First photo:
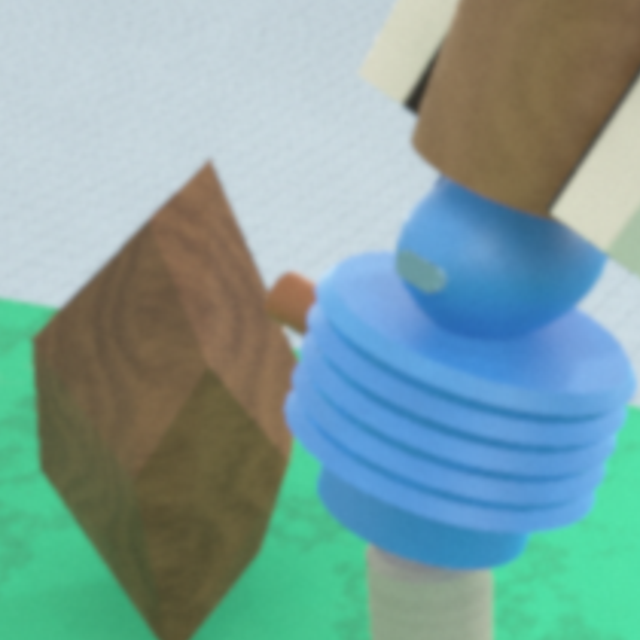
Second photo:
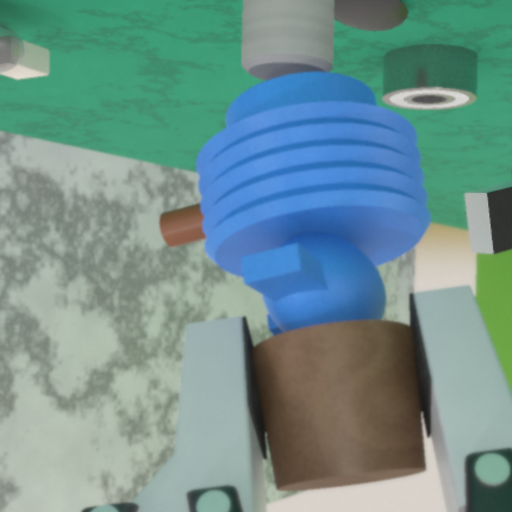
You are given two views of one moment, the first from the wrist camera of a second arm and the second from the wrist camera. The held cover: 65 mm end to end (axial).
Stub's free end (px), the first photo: (428, 543)
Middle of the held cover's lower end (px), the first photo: (421, 512)
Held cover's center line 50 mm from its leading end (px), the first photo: (550, 108)
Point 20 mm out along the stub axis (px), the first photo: (421, 396)
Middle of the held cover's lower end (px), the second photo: (300, 111)
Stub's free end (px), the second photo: (287, 72)
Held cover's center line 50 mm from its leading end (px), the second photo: (338, 386)
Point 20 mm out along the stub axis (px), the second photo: (284, 188)
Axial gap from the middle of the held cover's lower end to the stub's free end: 6 mm
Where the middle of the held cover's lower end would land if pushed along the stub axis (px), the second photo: (301, 76)
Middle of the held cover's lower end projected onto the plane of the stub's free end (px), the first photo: (423, 557)
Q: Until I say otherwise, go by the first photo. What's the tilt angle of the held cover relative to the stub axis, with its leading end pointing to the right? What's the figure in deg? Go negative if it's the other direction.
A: -18
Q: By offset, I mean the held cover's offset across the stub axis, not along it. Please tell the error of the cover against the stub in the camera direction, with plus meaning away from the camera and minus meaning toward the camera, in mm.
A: -3 mm
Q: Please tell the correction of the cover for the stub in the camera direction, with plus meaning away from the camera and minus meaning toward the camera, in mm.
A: +3 mm
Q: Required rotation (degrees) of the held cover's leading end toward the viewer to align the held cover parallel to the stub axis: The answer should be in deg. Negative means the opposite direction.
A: -1
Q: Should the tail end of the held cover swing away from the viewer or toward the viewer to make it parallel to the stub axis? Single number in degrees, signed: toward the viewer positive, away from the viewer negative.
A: 1
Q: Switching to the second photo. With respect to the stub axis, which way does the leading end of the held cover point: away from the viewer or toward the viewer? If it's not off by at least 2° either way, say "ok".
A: Away
